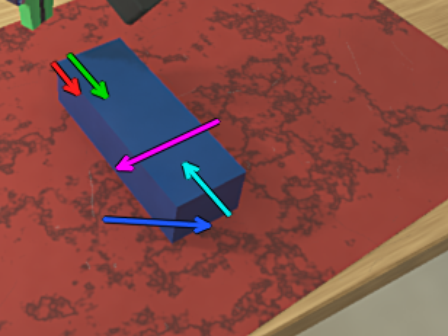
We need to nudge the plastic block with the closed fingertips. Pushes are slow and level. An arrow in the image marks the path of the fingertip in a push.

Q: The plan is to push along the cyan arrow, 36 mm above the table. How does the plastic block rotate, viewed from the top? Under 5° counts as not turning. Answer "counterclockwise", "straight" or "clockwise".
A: straight
